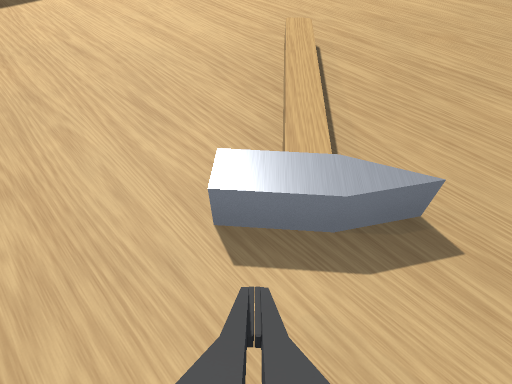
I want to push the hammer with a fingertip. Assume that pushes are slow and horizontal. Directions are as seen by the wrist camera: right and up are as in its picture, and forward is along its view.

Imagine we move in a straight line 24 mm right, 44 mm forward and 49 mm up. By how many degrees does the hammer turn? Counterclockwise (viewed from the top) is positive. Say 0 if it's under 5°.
0
